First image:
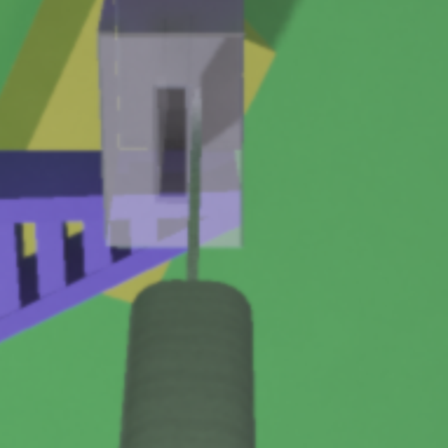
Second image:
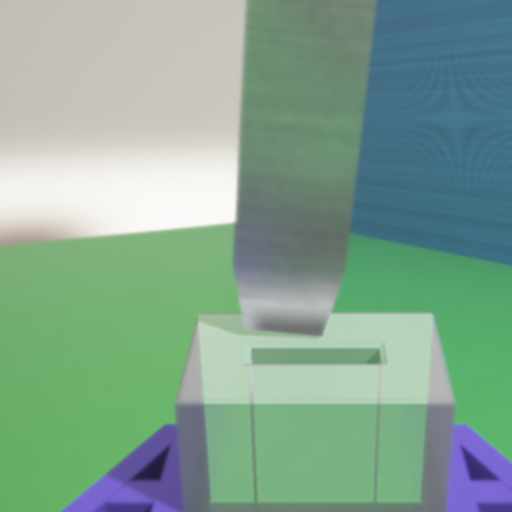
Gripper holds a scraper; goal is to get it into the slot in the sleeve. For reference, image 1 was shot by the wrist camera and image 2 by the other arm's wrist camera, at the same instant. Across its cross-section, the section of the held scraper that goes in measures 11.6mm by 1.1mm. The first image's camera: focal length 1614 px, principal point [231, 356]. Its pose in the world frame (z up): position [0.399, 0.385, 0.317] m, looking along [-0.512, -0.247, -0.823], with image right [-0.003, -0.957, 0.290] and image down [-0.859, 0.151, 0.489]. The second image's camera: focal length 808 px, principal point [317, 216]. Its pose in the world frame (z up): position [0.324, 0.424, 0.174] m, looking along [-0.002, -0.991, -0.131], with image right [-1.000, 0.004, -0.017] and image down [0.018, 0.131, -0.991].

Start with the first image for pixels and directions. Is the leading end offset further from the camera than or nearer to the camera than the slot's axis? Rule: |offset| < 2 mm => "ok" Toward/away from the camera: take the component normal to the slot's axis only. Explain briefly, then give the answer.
The first image: leading end at [196, 120], slot at [172, 145]
The second image: leading end at [283, 331], slot at [315, 352]
Let g be the gap along the axis, d the offset away from the first image's camera, and s the offset to the right in the first image
s ≈ 2.6 mm
In the first image it looks -3.0 mm out along the axis: 0.41 g + 0.91 d - 0.02 s = -3.0
In the second image it looks 2.2 mm out along the axis: 0.83 g - 0.04 d + 0.56 s = 2.2
Solving: g = 0.7 mm, d = -3.6 mm
=> Nearer

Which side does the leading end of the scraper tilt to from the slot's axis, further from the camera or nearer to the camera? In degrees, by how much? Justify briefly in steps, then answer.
Leading end at [196, 120]
50 mm back along its center line: [189, 390]
If it were straight, that would be at [185, 348]
The difference has a component of 42.4 px further from the camera
At about 9.55 px/mm, that's 42.4 / 9.55 = 4.4 mm
Its rear end leans asin(4.4 / 50) = 5° that way, so its leading end points nearer to the camera
=> Nearer, 5°

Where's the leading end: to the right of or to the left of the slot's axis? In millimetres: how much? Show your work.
Leading end at [196, 120], slot at [172, 145]
Gap along the axis ≈ 0.7 mm
Pushed straight in, it lands at [196, 117]
Its miss has a component of 22.8 px to the right
Scale that way ≈ 8.69 px/mm
Offset = 22.8 / 8.69 = 2.6 mm
=> Right, 2.6 mm

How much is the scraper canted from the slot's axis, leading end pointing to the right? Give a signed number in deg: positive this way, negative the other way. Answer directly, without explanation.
-1
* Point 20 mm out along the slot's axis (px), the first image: [165, 224]
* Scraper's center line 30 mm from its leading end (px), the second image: [306, 56]
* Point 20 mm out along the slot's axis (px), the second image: [314, 174]
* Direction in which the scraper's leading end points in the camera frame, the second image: [-0.09, 0.91, 0.41]
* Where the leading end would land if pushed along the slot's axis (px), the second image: [283, 337]
